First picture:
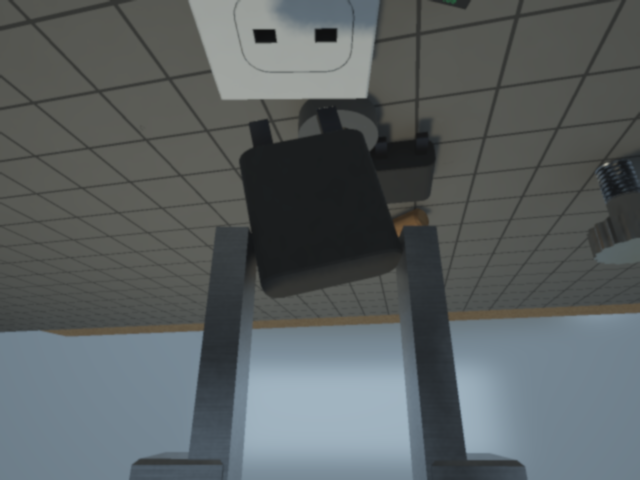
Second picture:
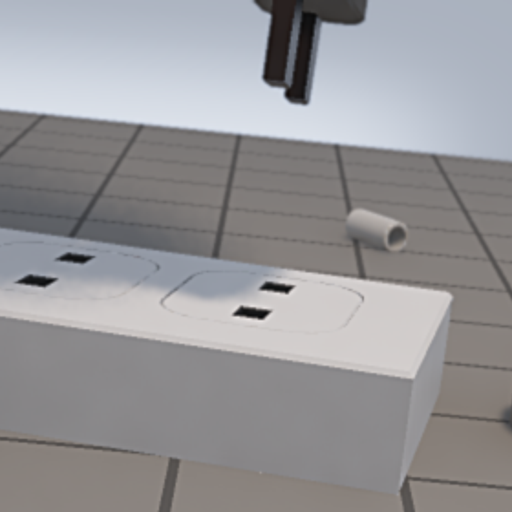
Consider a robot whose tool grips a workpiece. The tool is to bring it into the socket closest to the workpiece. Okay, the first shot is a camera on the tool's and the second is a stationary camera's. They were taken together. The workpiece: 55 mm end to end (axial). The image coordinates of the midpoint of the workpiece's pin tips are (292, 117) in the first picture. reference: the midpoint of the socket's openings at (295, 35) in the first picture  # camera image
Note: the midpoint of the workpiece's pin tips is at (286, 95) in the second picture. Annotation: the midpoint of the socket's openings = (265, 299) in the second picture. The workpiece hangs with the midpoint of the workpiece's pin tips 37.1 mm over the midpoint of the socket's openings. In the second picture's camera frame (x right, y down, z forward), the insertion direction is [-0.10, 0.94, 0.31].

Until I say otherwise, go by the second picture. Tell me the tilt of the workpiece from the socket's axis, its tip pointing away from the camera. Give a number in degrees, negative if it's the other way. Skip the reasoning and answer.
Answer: -13

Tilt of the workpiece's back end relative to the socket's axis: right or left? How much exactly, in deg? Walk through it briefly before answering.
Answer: Tip at (286, 95)
10 mm back along its center line: (294, 37)
If it were straight, that would be at (292, 36)
The difference has a component of 2.6 px right
At about 5.73 px/mm, that's 2.6 / 5.73 = 0.5 mm
Its back end leans asin(0.5 / 10) = 3° that way, so its tip points left
Answer: Right, 3°

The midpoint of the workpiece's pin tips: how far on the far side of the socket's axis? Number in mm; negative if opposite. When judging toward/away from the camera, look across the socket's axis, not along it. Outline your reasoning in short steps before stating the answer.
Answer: The second picture: tip at (286, 95), socket at (265, 299)
The first picture: tip at (292, 117), socket at (295, 35)
Let g be the gap along the axis, d the offset away from the second picture's camera, and s the offset to the right in the second picture
s ≈ 0.1 mm
In the second picture it looks 36.1 mm out along the axis: 0.97 g + 0.23 d = 36.1
In the first picture it looks 0.0 mm across the axis (right is positive): 0.96 d + 0.29 s = 0.0
Solving: g = 37.2 mm, d = 0.0 mm
Answer: 0.0

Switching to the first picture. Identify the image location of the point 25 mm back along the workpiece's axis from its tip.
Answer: (308, 181)

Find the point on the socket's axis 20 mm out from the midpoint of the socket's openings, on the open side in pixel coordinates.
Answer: (293, 77)

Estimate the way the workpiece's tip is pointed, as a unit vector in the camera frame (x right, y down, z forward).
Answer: [-0.22, -0.89, 0.39]

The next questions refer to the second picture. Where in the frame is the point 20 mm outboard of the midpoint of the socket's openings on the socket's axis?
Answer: (276, 191)

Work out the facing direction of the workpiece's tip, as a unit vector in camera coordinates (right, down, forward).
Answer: [-0.15, 0.98, 0.09]

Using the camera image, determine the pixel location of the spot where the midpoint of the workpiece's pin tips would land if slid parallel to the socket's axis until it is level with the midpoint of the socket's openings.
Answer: (265, 299)

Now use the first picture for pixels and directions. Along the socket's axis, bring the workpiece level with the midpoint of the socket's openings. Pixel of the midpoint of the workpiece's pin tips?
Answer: (295, 36)
